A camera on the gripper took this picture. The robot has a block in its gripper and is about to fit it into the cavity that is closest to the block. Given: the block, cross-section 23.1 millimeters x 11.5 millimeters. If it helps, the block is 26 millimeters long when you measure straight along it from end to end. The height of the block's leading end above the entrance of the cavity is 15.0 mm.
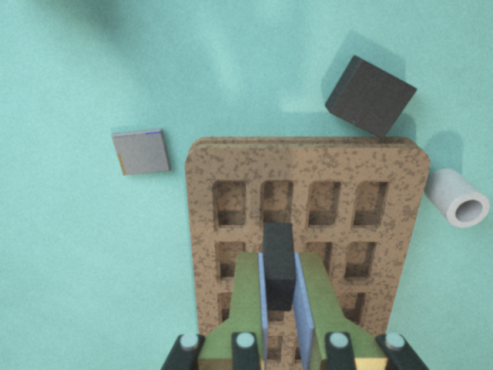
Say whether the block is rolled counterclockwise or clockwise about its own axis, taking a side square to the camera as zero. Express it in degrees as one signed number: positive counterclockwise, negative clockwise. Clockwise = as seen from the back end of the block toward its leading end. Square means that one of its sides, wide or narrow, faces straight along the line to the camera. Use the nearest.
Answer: -4

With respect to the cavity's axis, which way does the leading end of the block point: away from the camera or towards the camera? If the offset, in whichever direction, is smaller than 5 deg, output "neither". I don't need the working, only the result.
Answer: Towards

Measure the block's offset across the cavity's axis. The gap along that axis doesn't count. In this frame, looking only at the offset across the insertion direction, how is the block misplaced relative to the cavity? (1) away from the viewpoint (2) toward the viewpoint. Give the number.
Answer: 1

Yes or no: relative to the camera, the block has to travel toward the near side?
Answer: Yes

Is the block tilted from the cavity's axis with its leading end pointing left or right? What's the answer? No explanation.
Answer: Right

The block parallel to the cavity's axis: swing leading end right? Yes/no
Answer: No

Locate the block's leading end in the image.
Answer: [276, 239]

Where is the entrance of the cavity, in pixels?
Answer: [278, 208]

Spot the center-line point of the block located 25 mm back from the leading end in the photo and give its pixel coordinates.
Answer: [278, 293]

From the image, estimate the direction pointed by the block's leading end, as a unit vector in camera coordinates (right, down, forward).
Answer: [0.04, -0.68, 0.73]

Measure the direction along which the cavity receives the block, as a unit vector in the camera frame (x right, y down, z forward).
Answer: [0.00, -0.47, 0.88]

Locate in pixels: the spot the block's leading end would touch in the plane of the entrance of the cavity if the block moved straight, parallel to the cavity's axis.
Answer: [273, 220]

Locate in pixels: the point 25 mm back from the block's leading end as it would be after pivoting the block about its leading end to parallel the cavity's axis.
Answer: [281, 281]

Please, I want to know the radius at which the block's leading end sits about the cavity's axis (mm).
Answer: 6.8 mm
